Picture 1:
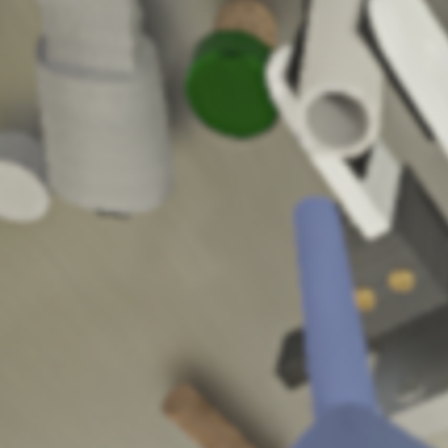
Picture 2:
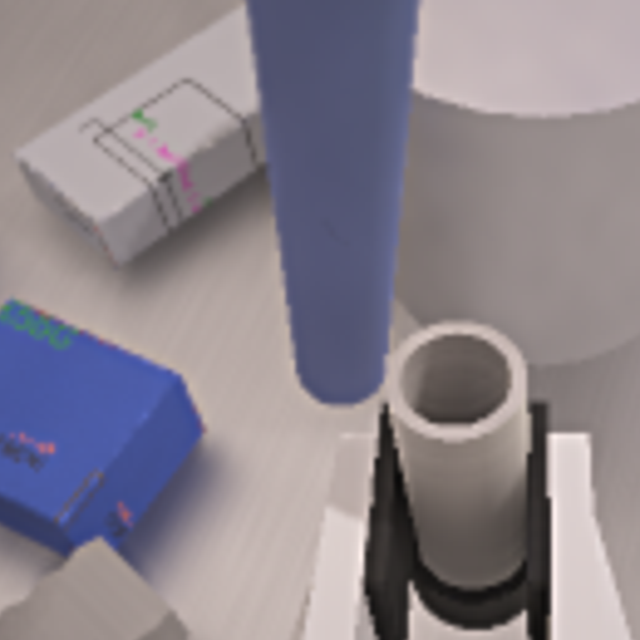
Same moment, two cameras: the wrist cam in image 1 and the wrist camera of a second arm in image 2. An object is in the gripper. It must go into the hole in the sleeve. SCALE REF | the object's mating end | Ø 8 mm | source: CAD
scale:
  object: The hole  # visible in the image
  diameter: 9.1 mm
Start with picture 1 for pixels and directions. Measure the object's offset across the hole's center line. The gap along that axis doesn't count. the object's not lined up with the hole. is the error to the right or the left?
to the left

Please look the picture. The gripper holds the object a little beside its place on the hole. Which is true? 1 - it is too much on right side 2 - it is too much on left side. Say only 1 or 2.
2

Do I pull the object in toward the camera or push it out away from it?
Pull it in toward the camera, 9.0 mm.

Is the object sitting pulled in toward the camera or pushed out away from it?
Pushed out away from the camera, 9.0 mm.

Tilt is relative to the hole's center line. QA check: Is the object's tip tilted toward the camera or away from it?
The tip is tilted 2.3° away from the camera.

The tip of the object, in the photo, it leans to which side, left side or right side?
left

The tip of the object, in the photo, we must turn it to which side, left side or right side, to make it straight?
right

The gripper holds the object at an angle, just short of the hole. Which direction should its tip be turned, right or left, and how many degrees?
Right, 9.6 degrees
